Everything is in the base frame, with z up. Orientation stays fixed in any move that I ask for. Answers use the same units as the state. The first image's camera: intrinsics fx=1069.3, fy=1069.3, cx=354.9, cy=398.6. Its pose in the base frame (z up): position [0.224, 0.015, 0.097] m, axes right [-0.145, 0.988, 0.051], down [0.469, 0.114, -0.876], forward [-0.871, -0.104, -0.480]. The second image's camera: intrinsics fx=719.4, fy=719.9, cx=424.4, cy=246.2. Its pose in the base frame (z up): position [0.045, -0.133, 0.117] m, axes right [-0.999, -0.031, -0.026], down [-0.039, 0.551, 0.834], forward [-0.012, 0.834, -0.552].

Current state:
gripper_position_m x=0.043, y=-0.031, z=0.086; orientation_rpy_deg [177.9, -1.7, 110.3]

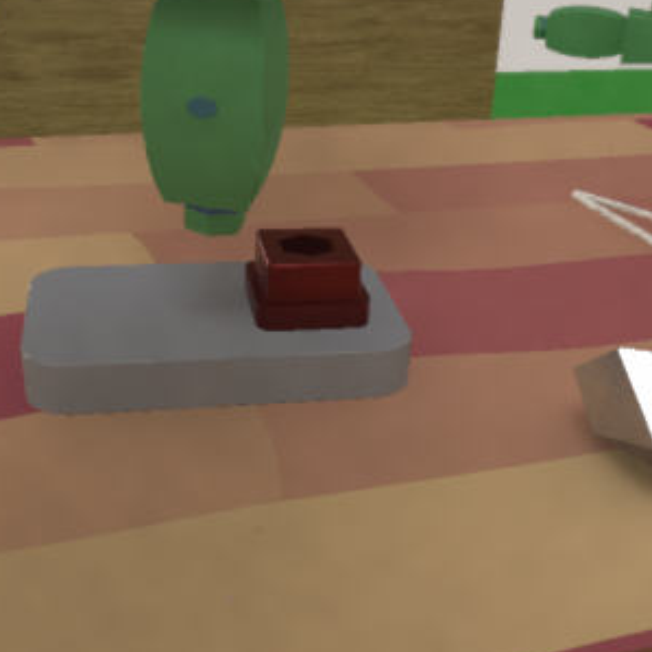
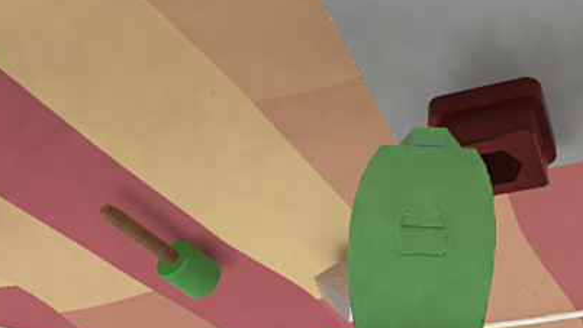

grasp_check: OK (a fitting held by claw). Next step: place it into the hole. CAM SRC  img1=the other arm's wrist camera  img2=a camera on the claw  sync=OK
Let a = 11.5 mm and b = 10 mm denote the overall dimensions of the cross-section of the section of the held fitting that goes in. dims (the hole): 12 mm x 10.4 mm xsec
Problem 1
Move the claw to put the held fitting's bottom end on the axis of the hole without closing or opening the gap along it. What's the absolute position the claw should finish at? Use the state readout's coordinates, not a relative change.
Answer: x=0.029, y=-0.016, z=0.086
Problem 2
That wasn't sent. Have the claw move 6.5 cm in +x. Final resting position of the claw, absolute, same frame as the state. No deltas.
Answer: x=0.108, y=-0.031, z=0.086
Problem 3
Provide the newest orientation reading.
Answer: [177.9, -1.7, 110.3]
